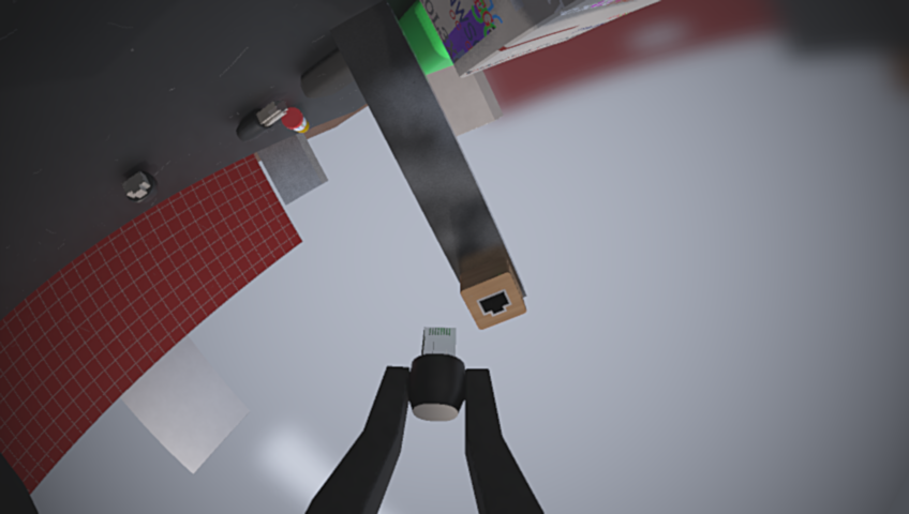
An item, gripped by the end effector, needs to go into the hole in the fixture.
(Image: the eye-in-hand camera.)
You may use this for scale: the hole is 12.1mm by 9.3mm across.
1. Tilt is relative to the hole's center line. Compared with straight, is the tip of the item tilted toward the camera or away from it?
The tip is tilted 14° toward the camera.
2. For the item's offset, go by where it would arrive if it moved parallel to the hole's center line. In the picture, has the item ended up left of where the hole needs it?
Yes
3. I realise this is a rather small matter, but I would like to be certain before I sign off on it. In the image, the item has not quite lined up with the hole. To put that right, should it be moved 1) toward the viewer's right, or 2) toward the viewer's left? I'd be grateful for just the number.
1
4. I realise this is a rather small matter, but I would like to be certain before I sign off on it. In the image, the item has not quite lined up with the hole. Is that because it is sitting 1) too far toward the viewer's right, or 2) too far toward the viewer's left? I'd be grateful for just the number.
2
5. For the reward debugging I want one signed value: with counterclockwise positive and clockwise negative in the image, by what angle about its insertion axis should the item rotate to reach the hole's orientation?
26°
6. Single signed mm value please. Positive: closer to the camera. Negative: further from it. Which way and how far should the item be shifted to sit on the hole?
-6.7
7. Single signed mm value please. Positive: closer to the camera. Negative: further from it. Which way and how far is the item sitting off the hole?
6.7
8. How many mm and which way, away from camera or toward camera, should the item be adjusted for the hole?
6.7 mm away from the camera.
